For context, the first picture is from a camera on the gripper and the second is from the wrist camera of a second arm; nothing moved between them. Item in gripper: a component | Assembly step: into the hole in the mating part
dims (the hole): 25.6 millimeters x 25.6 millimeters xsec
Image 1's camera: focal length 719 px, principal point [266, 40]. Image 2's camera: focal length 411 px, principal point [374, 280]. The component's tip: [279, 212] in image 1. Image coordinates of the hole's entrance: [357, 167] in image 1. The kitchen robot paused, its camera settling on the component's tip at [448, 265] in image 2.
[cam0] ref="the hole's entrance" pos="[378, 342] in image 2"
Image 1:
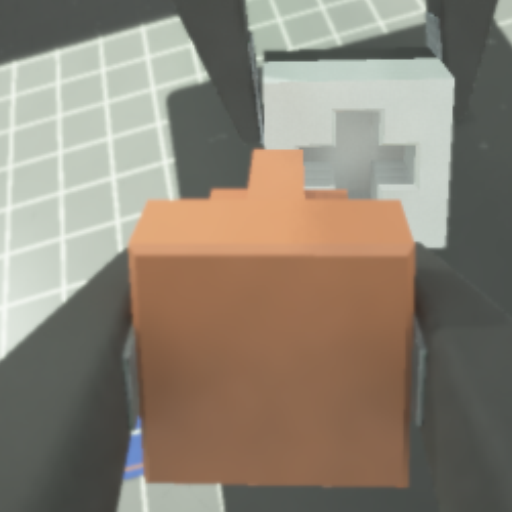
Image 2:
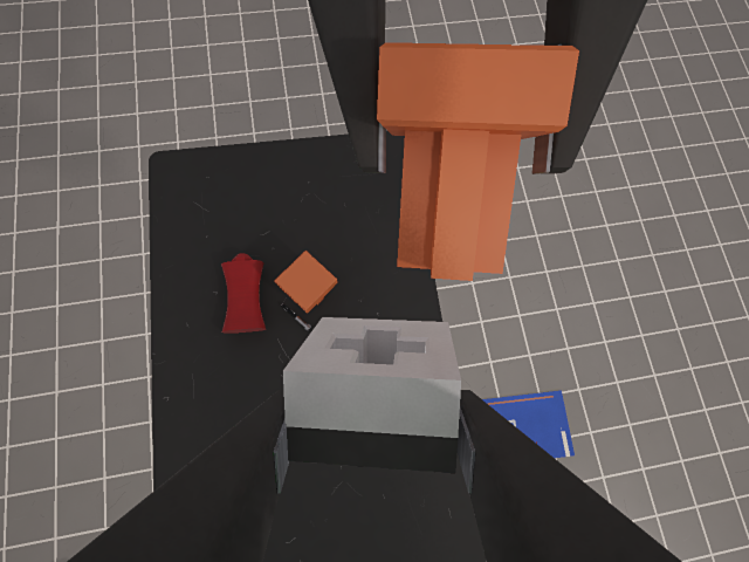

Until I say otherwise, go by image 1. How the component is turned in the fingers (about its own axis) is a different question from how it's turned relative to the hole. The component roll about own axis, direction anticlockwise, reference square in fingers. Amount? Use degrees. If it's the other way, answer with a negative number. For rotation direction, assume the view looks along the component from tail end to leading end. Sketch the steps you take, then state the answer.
Across its leading end, its midline runs from [213, 212] to [346, 211]
Square in the fingers, that would run from [213, 212] to [346, 211]
So it's rolled about 0°
Answer: 0
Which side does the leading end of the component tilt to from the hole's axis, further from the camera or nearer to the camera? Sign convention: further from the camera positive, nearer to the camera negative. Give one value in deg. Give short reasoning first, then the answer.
Leading end at [279, 212]
30 mm back along its center line: [275, 303]
If it were straight, that would be at [283, 314]
The difference has a component of 11.6 px nearer to the camera
At about 5.8 px/mm, that's 11.6 / 5.8 = 2.0 mm
Its tail end leans asin(2.0 / 30) = 4° that way, so its leading end points further from the camera
Answer: +4
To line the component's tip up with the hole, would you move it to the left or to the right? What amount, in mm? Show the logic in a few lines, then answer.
Leading end at [279, 212], hole at [357, 167]
Gap along the axis ≈ 22.3 mm
Pushed straight in, it lands at [277, 160]
Its miss has a component of 77.9 px to the left
Scale that way ≈ 4.58 px/mm
Offset = 77.9 / 4.58 = 17.0 mm
Answer: 17.0 mm right
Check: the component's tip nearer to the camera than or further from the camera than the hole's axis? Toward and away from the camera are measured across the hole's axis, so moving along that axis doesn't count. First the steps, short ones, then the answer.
Image 1: leading end at [279, 212], hole at [357, 167]
Image 2: leading end at [448, 265], hole at [378, 342]
Let g be the gap along the axis, d the offset away from image 1's camera, and s the offset to the right in image 1
s ≈ -17.0 mm
In image 1 it looks 4.2 mm out along the axis: 0.46 g + 0.88 d + 0.1 s = 4.2
In image 2 it looks 19.4 mm out along the axis: 0.93 g + 0.36 d - 0.02 s = 19.4
Solving: g = 22.4 mm, d = -5.0 mm
Answer: nearer
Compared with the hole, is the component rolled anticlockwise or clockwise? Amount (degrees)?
0°
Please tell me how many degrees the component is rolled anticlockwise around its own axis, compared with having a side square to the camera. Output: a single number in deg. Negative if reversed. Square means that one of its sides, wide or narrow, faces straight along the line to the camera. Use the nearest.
+3
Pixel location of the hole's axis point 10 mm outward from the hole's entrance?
[363, 189]
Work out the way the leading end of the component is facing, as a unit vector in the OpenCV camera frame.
[0.04, -0.22, 0.97]
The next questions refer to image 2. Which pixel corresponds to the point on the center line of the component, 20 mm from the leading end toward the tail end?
[455, 184]
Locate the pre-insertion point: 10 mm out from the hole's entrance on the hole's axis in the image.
[378, 307]
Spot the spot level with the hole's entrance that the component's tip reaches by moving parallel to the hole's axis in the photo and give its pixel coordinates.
[443, 348]
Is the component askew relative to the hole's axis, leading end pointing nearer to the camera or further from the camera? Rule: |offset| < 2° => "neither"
further
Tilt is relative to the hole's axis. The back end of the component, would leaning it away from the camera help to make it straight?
Yes
